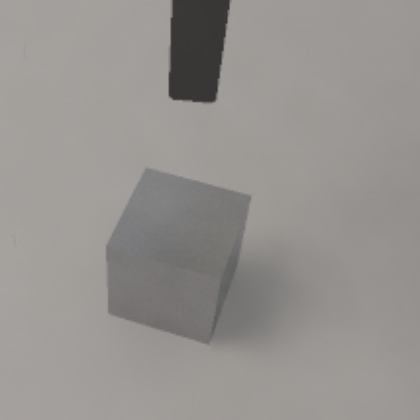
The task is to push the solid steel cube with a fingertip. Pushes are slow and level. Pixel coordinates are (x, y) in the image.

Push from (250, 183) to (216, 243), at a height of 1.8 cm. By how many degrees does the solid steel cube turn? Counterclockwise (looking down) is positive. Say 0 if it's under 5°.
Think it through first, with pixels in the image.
In the image, it goes mostly down.
The center of mass is at (177, 256). Projected to the push's height, it's at (178, 248).
The push's line passes right of the center of mass.
Pushing down, right of the center of mass, turns it clockwise.
Answer: -25
